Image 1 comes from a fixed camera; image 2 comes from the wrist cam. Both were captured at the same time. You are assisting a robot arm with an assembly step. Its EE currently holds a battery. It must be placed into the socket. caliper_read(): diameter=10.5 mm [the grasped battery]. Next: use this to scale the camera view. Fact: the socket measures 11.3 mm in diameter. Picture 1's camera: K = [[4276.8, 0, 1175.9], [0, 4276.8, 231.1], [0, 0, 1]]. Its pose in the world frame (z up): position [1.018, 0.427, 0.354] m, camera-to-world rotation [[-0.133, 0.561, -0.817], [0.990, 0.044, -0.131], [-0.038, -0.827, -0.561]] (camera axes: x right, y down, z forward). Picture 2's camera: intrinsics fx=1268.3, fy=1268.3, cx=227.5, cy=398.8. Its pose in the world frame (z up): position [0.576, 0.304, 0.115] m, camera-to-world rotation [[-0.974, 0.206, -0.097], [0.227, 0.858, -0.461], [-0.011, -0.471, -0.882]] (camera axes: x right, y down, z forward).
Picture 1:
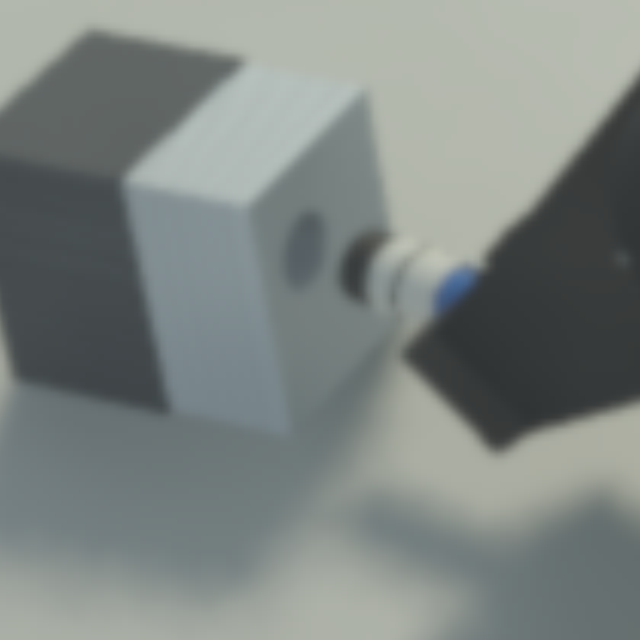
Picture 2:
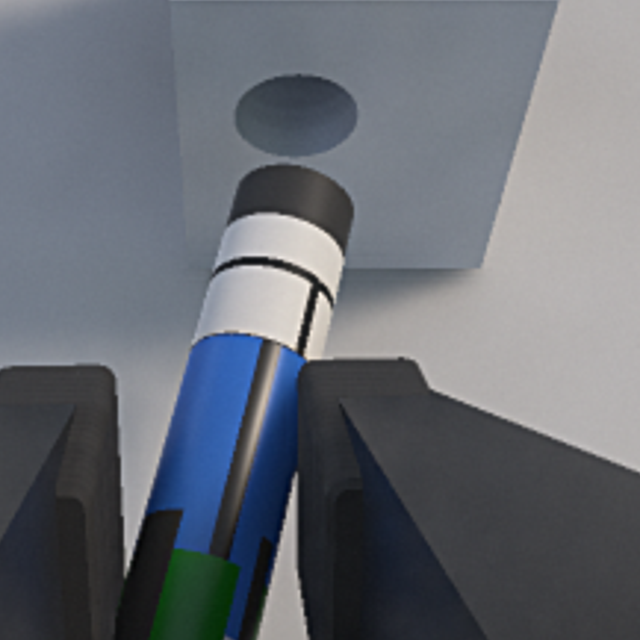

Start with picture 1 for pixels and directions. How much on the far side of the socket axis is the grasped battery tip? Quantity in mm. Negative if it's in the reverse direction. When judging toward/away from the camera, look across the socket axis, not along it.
-0.1
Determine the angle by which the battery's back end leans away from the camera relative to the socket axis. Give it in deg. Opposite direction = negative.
-10
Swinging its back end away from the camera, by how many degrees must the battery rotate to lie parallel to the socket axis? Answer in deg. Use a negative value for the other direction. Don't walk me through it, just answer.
10
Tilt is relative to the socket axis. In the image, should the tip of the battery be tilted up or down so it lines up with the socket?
down
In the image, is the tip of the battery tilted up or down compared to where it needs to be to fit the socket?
up
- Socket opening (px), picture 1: [305, 251]
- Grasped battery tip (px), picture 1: [363, 264]
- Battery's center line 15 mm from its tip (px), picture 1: [445, 295]
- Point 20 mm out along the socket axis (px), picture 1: [432, 277]
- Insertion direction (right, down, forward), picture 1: [-0.93, -0.18, 0.32]
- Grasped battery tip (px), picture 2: [295, 200]
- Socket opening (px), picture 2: [296, 117]
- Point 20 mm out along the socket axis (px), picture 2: [299, 304]
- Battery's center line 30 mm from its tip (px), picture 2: [216, 508]
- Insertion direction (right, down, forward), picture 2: [0.01, -0.88, 0.47]
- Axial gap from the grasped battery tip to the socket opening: 9.3 mm
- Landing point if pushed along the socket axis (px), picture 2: [294, 117]
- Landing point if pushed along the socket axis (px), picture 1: [304, 251]
